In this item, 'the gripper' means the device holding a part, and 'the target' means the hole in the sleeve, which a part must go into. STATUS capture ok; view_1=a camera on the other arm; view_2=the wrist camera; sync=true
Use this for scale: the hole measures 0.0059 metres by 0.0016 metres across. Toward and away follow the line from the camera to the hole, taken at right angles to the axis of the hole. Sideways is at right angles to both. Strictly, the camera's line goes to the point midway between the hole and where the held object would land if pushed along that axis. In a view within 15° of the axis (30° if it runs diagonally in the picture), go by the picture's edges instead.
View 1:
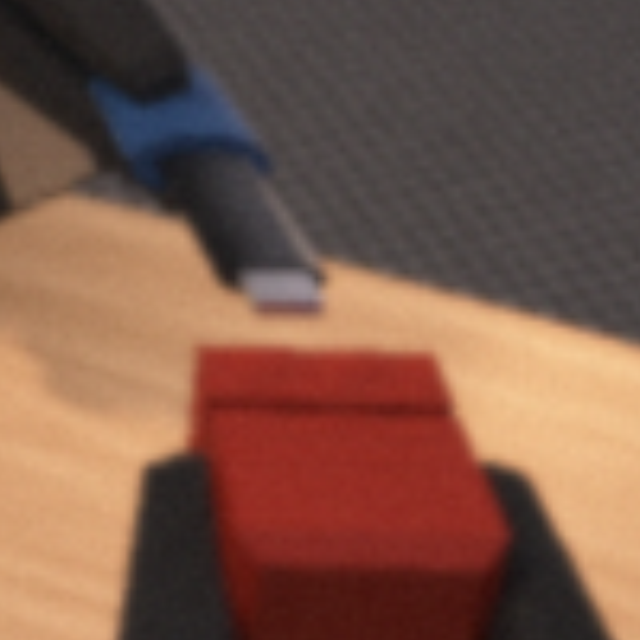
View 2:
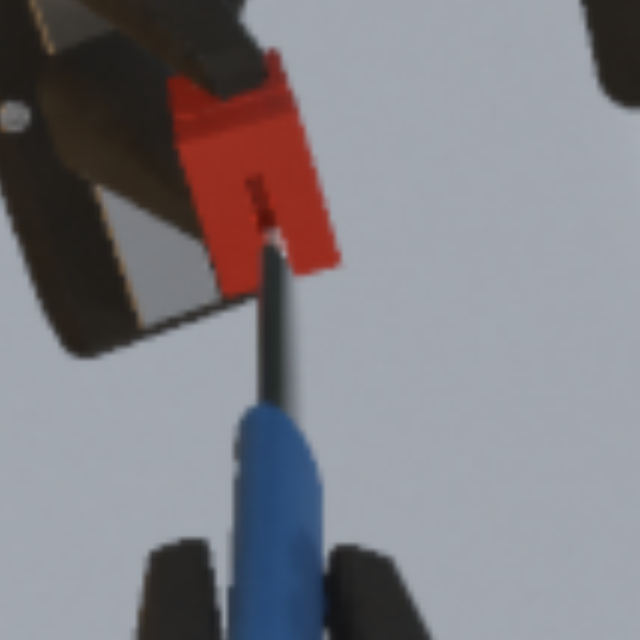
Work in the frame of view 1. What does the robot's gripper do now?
Tilt the part's rear end 6° right and 4° toward the camera, pivoting on its leading end. Shift the part 1.3 mm left. Then slide it straight in.
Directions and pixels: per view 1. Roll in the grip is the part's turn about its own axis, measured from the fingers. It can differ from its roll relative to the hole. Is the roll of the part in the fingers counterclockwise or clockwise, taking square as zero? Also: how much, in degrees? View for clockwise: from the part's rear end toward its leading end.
Counterclockwise, 22°
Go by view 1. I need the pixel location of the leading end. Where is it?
[290, 308]
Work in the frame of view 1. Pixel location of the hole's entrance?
[306, 425]
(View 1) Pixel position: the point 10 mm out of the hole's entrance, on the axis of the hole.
[286, 355]
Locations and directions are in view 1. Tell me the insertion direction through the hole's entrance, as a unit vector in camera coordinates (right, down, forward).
[-0.03, 0.54, -0.84]
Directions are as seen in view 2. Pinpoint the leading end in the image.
[280, 254]
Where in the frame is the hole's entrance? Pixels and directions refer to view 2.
[261, 205]
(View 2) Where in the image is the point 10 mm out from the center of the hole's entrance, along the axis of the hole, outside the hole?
[270, 243]
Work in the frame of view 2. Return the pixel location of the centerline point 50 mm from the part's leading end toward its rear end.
[277, 591]
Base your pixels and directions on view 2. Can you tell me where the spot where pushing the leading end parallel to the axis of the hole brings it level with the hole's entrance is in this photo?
[265, 193]
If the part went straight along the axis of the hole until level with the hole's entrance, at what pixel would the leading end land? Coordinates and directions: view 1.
[324, 417]
